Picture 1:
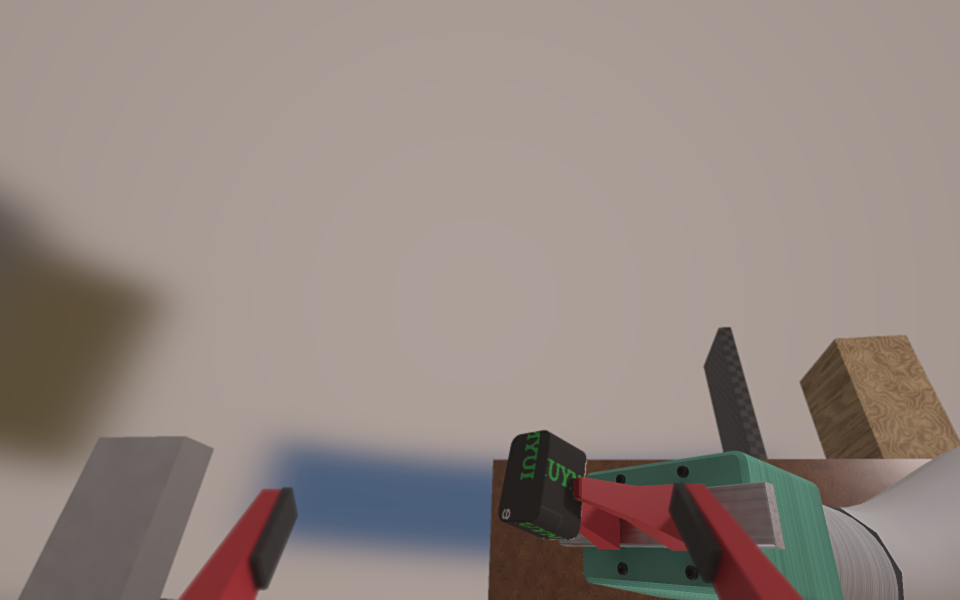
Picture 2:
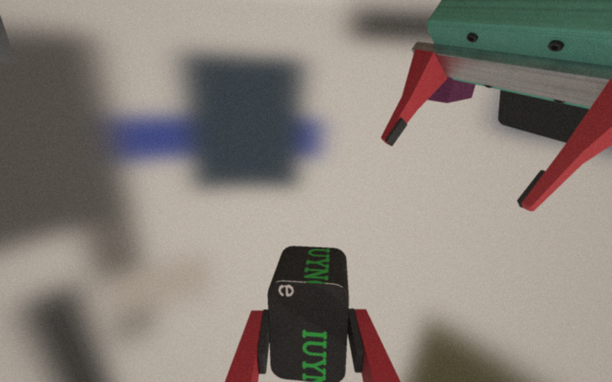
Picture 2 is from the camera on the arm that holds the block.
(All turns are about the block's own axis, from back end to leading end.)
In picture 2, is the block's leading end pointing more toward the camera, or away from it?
Away
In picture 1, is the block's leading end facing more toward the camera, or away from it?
Toward
